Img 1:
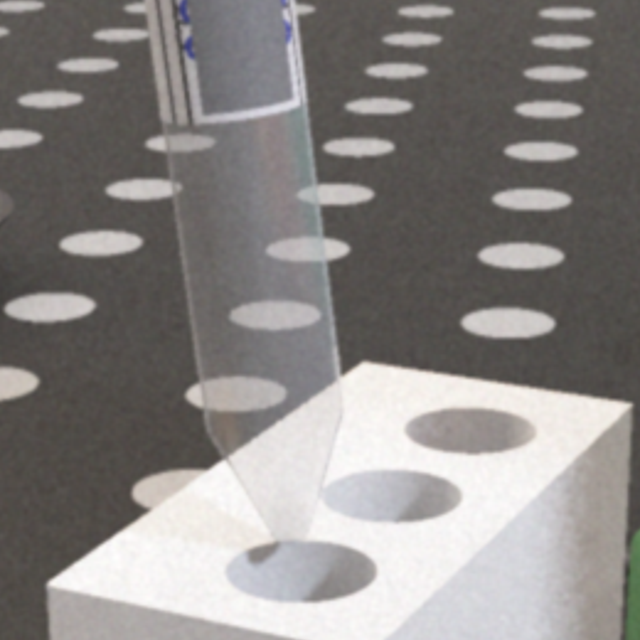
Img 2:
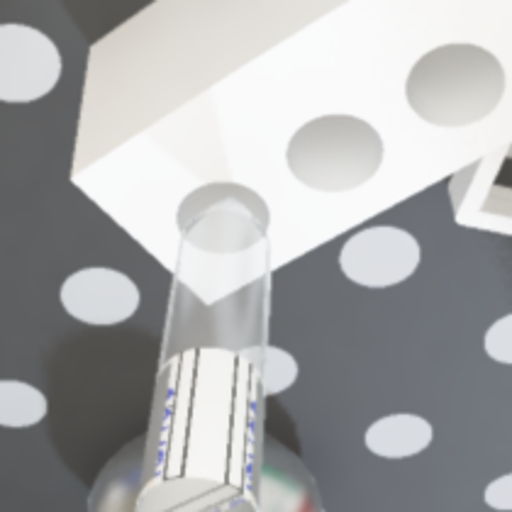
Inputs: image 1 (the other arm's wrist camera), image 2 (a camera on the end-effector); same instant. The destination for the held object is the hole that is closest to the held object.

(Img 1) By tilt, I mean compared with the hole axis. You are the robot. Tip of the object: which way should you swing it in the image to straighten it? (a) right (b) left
b

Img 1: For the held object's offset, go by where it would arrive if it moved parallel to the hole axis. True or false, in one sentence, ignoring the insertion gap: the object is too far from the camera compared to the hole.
True, it is too far from the camera.

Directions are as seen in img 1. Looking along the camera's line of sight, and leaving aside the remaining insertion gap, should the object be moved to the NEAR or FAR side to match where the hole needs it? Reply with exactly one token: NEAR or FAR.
NEAR

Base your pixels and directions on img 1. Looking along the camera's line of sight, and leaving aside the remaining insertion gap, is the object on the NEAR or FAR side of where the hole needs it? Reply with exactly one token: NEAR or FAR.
FAR

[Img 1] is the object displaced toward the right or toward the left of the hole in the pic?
toward the left

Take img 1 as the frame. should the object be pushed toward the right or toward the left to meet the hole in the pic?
toward the right

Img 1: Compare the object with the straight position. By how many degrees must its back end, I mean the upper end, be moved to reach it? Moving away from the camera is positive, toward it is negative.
-4.1°
